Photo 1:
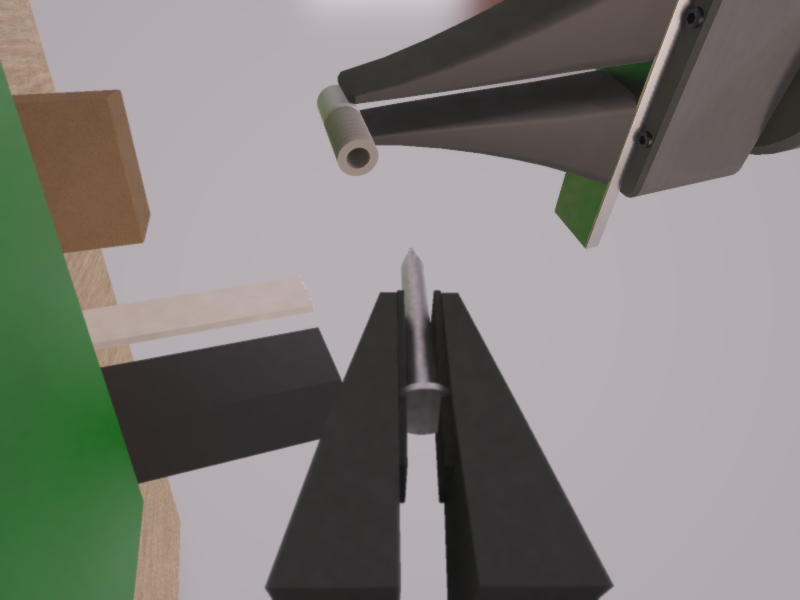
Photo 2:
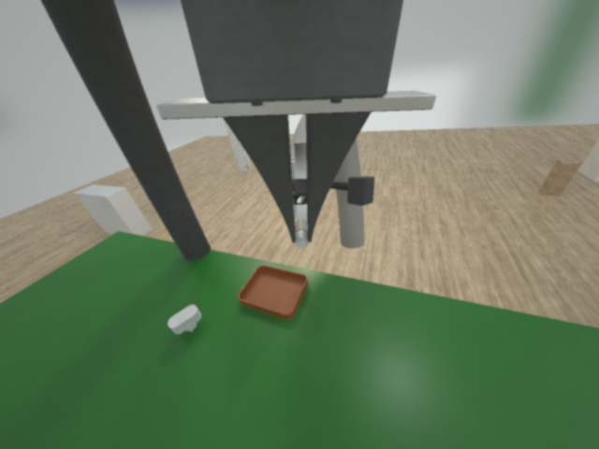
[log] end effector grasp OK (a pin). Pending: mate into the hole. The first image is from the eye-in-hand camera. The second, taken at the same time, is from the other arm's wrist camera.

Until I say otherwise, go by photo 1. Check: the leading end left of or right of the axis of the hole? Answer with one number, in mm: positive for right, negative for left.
+2.6
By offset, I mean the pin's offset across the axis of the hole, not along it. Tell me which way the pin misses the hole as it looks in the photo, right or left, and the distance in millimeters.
Right, 2.6 millimeters
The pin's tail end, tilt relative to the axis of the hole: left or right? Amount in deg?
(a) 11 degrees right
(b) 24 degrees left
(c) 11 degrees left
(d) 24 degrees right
c
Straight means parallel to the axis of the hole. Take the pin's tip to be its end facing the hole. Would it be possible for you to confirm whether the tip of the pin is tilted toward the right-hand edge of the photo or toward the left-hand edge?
It is tilted toward the right-hand edge.
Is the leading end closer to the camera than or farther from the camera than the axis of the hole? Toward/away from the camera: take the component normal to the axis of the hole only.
farther
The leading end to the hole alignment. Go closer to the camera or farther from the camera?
closer
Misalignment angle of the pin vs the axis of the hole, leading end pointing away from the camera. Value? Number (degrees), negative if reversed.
+14
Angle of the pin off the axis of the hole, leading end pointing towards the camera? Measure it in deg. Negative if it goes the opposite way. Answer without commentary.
-14
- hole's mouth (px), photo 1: [358, 158]
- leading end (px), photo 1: [410, 248]
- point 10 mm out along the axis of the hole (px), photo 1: [369, 184]
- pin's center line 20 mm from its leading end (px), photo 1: [416, 315]
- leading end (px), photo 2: [298, 202]
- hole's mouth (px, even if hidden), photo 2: [301, 223]
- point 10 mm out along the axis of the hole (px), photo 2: [300, 217]
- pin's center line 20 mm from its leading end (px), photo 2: [301, 198]
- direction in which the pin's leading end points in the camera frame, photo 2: [-0.16, 0.32, -0.93]
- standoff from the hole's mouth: 29.4 mm
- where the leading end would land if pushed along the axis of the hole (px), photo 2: [298, 219]
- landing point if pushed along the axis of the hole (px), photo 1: [373, 163]
